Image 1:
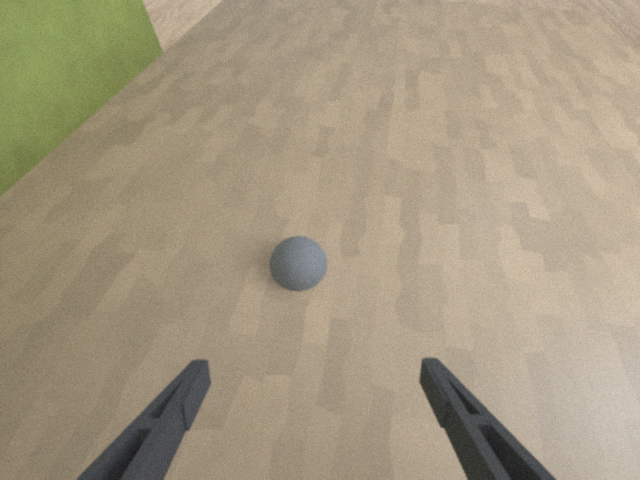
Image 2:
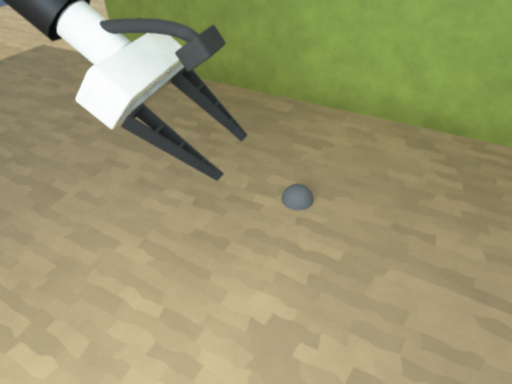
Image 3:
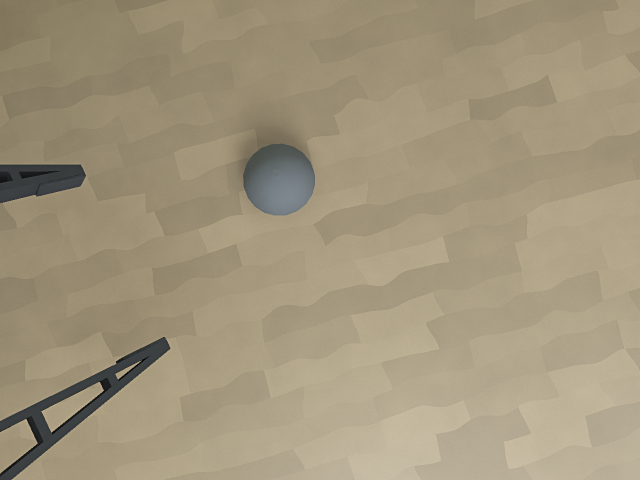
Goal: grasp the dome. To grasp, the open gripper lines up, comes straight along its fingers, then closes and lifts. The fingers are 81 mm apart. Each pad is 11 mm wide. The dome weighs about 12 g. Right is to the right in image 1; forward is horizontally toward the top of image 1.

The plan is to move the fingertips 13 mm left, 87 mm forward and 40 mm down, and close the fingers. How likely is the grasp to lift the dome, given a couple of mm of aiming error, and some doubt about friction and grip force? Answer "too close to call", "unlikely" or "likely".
unlikely

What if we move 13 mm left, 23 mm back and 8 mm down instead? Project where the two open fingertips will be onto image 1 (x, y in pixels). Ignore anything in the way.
[166, 444] and [390, 441]

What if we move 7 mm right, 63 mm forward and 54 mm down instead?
[266, 283] and [386, 283]

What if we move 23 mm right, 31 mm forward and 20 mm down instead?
[280, 312] and [440, 311]

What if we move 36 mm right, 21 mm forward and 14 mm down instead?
[306, 327] and [477, 326]

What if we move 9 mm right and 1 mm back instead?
[233, 376] and [444, 374]

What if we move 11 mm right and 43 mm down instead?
[258, 386] and [416, 384]
